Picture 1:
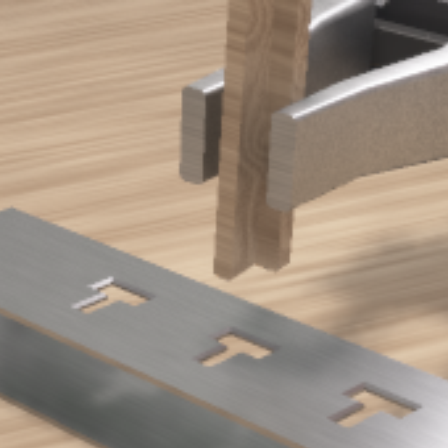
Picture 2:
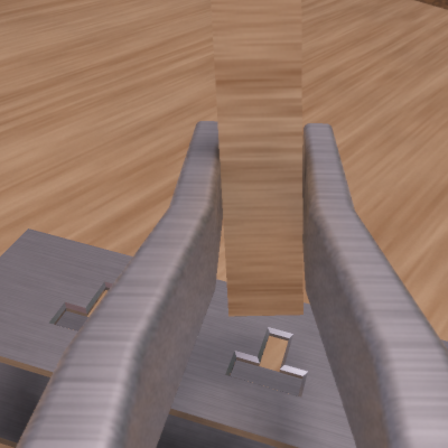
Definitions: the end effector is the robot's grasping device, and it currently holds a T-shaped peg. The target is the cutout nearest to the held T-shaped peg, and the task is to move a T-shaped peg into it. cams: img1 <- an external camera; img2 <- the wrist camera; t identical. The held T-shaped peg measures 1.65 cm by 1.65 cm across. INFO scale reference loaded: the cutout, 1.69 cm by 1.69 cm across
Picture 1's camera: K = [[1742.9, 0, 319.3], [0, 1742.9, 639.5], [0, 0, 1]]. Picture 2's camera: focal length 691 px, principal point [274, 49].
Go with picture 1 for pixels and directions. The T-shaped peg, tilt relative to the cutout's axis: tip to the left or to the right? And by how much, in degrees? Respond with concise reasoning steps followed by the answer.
Tip at [241, 267]
50 mm back along its center line: [255, 59]
If it were straight, that would be at [226, 52]
The difference has a component of 27.8 px to the right
At about 4.6 px/mm, that's 27.8 / 4.6 = 6.0 mm
Its top leans asin(6.0 / 50) = 7° that way, so its tip points to the left
Final answer: left, 7°
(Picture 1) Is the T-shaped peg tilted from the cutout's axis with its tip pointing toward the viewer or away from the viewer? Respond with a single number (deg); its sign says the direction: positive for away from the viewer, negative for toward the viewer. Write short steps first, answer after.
If it were straight, the T-shaped peg would be seen about 67° from end-on
It's seen about 62° from end-on
Its top leans 67 - 62 = 5° toward the viewer, so its tip points away from the viewer
Final answer: 5
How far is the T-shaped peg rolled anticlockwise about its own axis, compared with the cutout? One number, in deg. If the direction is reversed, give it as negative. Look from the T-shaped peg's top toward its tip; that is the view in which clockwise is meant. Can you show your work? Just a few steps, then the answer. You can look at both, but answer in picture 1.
Across its tip, its midline runs from [215, 258] to [267, 277]
Matched to the cutout, that would run from [219, 255] to [262, 280]
So it's rolled about 14° anticlockwise
Final answer: 14
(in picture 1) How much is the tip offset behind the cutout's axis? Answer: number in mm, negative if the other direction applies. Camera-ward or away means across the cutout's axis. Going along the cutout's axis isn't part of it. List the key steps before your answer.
Picture 1: tip at [241, 267], cutout at [228, 349]
Picture 2: tip at [266, 292], cutout at [272, 356]
Let g be the gap along the axis, d the offset away from picture 1's camera, and s the offset to the right in picture 1
s ≈ 4.4 mm
In picture 1 it looks 18.7 mm out along the axis: 0.9 g + 0.44 d = 18.7
In picture 2 it looks 13.2 mm out along the axis: 0.71 g - 0.52 d - 0.48 s = 13.2
Solving: g = 21.1 mm, d = -0.6 mm
Final answer: -0.6
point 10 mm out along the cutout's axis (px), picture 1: [225, 311]
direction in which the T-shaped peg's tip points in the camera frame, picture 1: [-0.09, 0.77, 0.63]
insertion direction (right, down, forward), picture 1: [0.04, 0.81, 0.58]
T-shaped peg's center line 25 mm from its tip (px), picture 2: [263, 201]
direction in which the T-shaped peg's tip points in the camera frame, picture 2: [0.02, 0.93, 0.37]
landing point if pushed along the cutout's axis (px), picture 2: [255, 361]
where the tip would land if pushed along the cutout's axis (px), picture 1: [246, 349]
